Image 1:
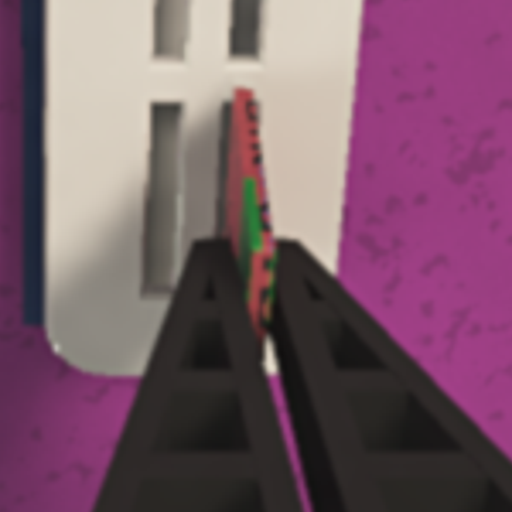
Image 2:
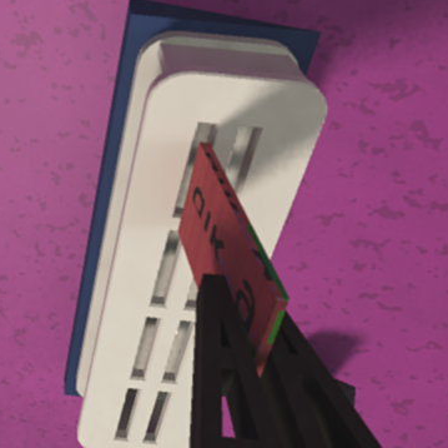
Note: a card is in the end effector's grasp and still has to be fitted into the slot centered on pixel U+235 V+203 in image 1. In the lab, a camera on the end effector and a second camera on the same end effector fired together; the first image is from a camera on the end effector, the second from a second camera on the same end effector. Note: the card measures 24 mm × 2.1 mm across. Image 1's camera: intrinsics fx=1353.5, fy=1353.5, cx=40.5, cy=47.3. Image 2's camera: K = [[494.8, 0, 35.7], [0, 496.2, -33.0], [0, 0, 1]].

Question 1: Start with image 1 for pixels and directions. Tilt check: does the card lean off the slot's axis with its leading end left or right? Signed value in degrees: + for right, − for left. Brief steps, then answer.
Leading end at (236,180)
20 mm back along its center line: (247,281)
If it were straight, that would be at (263,274)
The difference has a component of 17.3 px left
At about 9.92 px/mm, that's 17.3 / 9.92 = 1.7 mm
Its back end leans asin(1.7 / 20) = 5° that way, so its leading end points right
So: 5
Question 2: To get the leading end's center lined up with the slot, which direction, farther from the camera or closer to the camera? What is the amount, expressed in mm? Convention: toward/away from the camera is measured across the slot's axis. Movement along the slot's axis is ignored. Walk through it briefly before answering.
Image 1: leading end at (236,180), slot at (235,203)
Image 2: leading end at (192,188), slot at (194,172)
Let g be the gap along the axis, d the offset away from image 1's camera, and s the offset to the right in image 1
s ≈ 0.9 mm
In image 1 it looks -2.5 mm out along the axis: 0.51 g + 0.86 d = -2.5
In image 2 it looks 2.7 mm out along the axis: 0.73 g - 0.67 d - 0.09 s = 2.7
Solving: g = 0.7 mm, d = -3.3 mm
So: Farther, 3.3 mm
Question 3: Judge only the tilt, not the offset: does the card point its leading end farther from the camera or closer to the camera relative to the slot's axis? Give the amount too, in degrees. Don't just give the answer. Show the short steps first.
Leading end at (236,180)
20 mm back along its center line: (247,281)
If it were straight, that would be at (263,274)
The difference has a component of 3.3 px farther from the camera
At about 8.38 px/mm, that's 3.3 / 8.38 = 0.4 mm
Its back end leans asin(0.4 / 20) = 1° that way, so its leading end points closer to the camera
So: Closer, 1°
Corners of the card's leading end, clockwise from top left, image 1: (233,86), (252,87), (239,267), (221,266)
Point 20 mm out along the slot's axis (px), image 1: (260,299)
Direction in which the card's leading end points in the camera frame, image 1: [0.08, -0.43, 0.90]
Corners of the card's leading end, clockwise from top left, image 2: (199,141), (209,141), (186,230), (177,230)
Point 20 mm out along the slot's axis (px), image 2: (223,264)
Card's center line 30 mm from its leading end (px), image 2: (256,341)
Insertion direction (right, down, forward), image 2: [0.05, -0.40, 0.92]
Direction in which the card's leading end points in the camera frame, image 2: [-0.03, -0.36, 0.93]
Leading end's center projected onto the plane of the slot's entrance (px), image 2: (191,185)
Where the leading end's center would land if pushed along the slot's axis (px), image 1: (236,177)
